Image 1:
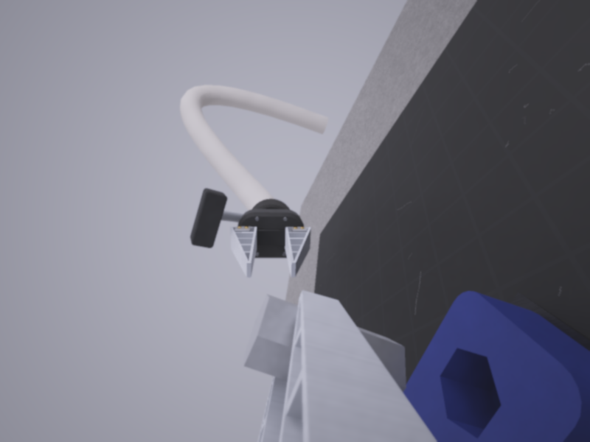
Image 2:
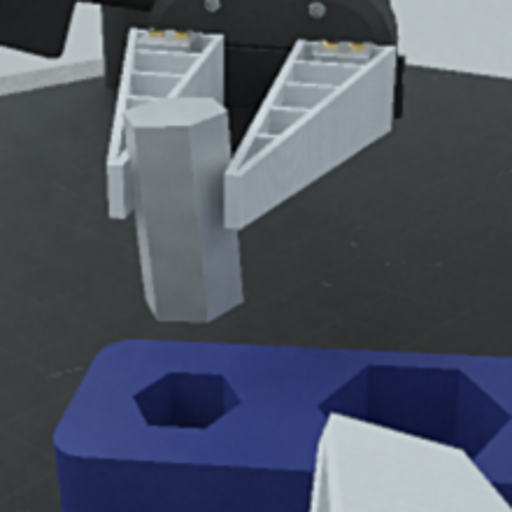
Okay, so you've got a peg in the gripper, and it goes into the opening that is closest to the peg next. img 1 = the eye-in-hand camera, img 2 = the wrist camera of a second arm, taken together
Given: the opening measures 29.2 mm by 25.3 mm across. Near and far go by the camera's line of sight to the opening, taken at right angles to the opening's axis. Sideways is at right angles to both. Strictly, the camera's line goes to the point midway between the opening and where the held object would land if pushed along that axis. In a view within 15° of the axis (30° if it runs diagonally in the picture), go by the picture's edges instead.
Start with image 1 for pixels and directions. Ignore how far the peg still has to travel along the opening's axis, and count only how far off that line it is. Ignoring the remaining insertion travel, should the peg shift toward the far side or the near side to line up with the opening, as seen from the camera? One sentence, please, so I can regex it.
It should shift toward the near side.

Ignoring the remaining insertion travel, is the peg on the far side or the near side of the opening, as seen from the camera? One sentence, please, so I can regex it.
It is on the far side.

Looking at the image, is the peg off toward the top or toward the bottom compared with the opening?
It's off toward the bottom of the image.

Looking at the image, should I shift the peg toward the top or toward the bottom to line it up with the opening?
Shift it toward the top of the image.

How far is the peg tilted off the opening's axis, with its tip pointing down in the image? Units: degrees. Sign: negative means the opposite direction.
2

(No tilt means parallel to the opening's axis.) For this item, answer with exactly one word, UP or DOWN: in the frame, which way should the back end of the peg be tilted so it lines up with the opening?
DOWN

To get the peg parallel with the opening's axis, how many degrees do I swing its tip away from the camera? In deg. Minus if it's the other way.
-2

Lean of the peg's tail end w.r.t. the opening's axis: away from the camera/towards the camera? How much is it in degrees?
towards, 2 deg

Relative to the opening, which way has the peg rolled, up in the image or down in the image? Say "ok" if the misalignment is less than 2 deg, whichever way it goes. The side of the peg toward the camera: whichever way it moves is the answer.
down

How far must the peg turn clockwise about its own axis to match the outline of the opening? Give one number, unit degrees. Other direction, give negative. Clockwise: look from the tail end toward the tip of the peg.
-3
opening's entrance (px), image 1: (466, 388)
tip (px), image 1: (387, 372)
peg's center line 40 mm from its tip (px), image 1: (281, 335)
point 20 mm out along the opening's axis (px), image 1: (415, 373)
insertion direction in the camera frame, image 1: [0.94, 0.32, 0.08]
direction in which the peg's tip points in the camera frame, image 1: [0.93, 0.36, 0.09]
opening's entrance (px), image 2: (186, 399)
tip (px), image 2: (194, 300)
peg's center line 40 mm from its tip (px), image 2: (177, 148)
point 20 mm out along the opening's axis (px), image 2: (182, 332)
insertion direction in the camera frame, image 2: [0.01, 0.92, 0.39]
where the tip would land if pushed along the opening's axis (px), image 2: (199, 400)
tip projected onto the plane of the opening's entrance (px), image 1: (461, 395)
